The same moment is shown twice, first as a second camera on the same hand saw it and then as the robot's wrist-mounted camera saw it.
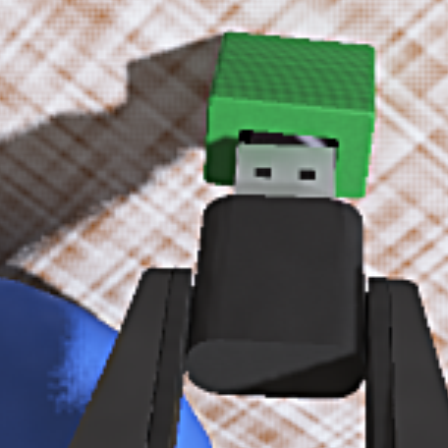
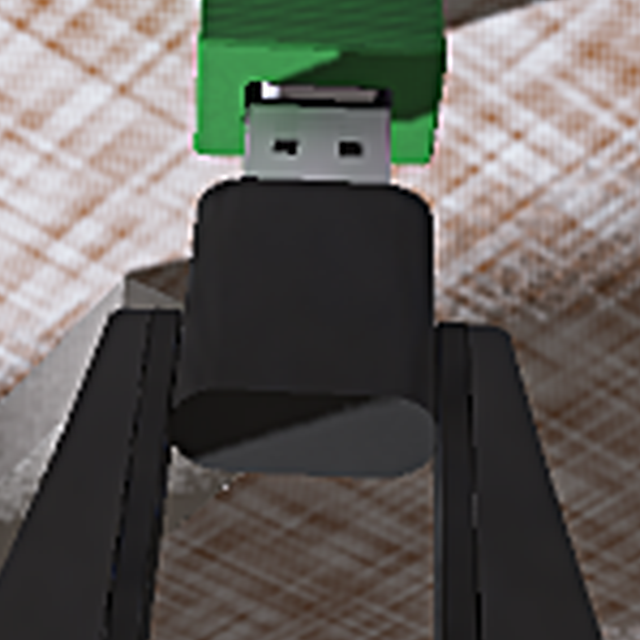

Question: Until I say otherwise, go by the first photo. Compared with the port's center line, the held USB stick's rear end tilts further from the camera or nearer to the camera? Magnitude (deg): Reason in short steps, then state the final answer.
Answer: If it were straight, the held USB stick would be seen about 34° from end-on
It's seen about 39° from end-on
Its rear end leans 39 - 34 = 5° further from the camera, so its leading end points nearer to the camera
Final answer: 5 degrees further
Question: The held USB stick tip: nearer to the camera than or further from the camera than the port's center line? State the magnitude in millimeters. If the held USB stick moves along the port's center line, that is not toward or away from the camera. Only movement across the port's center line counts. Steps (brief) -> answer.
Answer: The first photo: leading end at x=285, y=158, port at x=287, y=150
The second photo: leading end at x=319, y=126, port at x=318, y=107
Let g be the gap along the axis, d the offset away from the first photo's camera, and s the offset to the right in the first photo
s ≈ -0.1 mm
In the first photo it looks 1.0 mm out along the axis: 0.56 g + 0.83 d = 1.0
In the second photo it looks 1.6 mm out along the axis: 0.67 g - 0.74 d - 0.07 s = 1.6
Solving: g = 2.1 mm, d = -0.2 mm
Final answer: 0.2 mm nearer
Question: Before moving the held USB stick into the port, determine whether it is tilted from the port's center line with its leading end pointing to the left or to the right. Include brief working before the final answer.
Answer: Leading end at x=285, y=158
30 mm back along its center line: x=277, y=334
If it were straight, that would be at x=266, y=317
The difference has a component of 12.6 px to the right
At about 9.47 px/mm, that's 12.6 / 9.47 = 1.3 mm
Its rear end leans asin(1.3 / 30) = 2° that way, so its leading end points to the left
Final answer: left
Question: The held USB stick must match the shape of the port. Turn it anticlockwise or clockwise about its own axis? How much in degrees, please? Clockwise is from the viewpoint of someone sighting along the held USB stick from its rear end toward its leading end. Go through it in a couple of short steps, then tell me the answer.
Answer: Across its leading end, its midline runs from x=237, y=156 to x=334, y=160
Matched to the port, that would run from x=237, y=154 to x=334, y=162
So it's rolled about 2° anticlockwise
Final answer: 2 degrees clockwise
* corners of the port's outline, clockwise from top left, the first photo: x=239, y=128, x=339, y=138, x=335, y=172, x=236, y=162
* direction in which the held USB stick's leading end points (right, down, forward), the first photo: [0.06, -0.54, 0.84]
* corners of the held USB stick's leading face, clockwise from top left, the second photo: x=248, y=102, x=391, y=108, x=388, y=150, x=247, y=143
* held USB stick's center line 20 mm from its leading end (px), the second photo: x=311, y=288
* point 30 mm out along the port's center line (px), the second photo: x=320, y=380
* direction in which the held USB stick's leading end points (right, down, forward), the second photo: [0.06, -0.54, 0.84]
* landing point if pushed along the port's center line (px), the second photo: x=318, y=109
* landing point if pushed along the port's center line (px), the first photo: x=287, y=149
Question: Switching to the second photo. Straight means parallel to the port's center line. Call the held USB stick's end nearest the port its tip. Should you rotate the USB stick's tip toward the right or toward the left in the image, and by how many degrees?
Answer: Toward the left, 2°
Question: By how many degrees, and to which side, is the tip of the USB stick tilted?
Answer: 2° to the right
